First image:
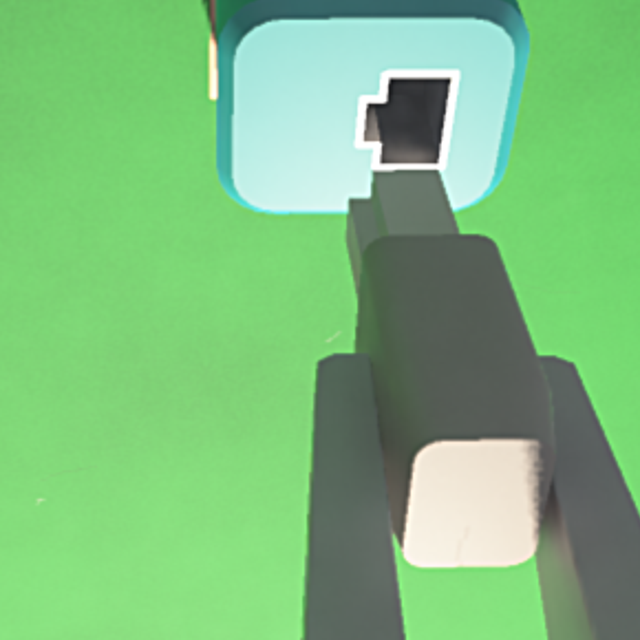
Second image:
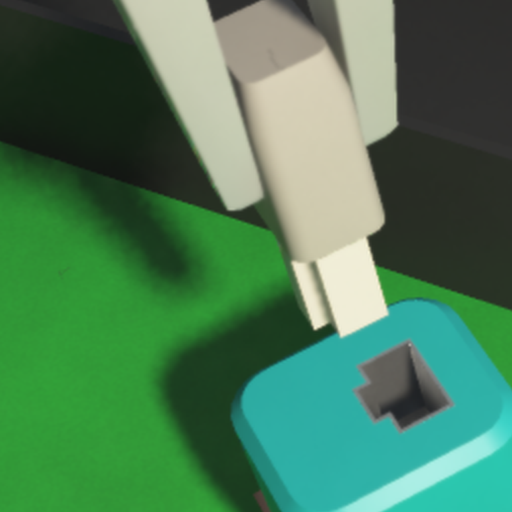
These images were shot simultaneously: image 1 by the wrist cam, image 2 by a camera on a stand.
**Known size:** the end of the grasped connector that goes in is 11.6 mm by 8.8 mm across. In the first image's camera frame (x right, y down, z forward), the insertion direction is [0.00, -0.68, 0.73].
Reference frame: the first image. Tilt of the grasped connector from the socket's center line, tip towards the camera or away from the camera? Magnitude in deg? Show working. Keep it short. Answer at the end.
Tip at (400, 216)
30 mm back along its center line: (451, 410)
If it were straight, that would be at (439, 438)
The difference has a component of 23.7 px towards the camera
At about 7.85 px/mm, that's 23.7 / 7.85 = 3.0 mm
Its back end leans asin(3.0 / 30) = 6° that way, so its tip points away from the camera
So: 6° away
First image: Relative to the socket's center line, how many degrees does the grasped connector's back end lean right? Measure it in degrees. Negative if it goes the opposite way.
3
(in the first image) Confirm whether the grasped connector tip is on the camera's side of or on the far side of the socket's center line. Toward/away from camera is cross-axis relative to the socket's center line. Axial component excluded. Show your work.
The first image: tip at (400, 216), socket at (414, 122)
The second image: tip at (346, 300), socket at (404, 385)
Let g be the gap along the axis, d the offset away from the first image's camera, and s the offset to the right in the first image
s ≈ -3.4 mm
In the first image it looks 9.0 mm out along the axis: 0.58 g + 0.81 d + 0.02 s = 9.0
In the second image it looks 12.3 mm out along the axis: 0.6 g - 0.7 d + 0.39 s = 12.3
Solving: g = 19.5 mm, d = -2.8 mm
So: Camera's side
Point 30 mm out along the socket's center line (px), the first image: (451, 299)
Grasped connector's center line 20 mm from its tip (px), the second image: (309, 182)
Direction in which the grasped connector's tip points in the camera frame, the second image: [0.22, 0.66, 0.72]
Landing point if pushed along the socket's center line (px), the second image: (373, 389)
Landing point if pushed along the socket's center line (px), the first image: (381, 109)
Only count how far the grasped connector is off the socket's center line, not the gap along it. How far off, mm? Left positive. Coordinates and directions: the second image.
4.2 mm
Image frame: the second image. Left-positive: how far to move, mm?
-4.2 mm
